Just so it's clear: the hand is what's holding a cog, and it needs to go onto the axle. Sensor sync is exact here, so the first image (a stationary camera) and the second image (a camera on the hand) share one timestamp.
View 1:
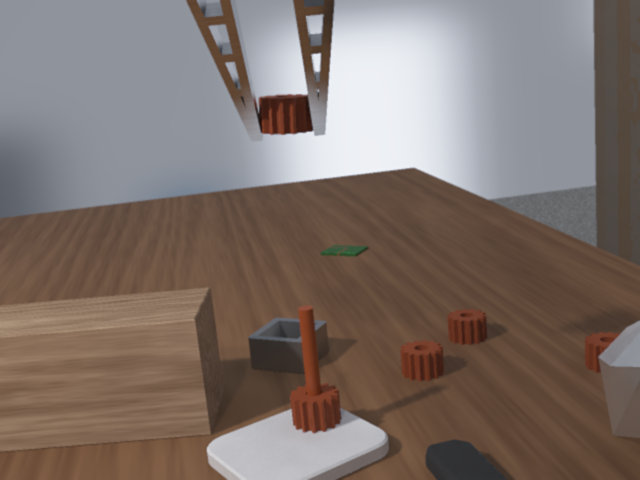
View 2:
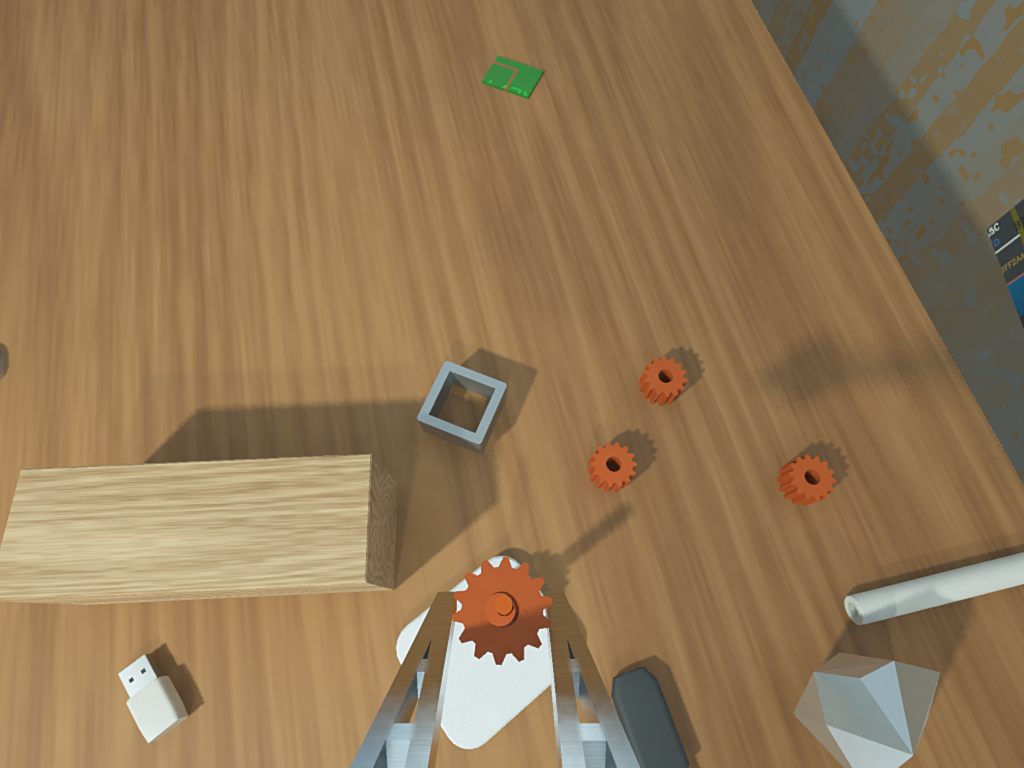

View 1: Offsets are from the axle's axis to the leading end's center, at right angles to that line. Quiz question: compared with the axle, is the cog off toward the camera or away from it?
Toward it

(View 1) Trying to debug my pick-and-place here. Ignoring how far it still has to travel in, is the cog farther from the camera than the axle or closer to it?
Closer

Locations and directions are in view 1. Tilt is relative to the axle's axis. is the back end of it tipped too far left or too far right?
right
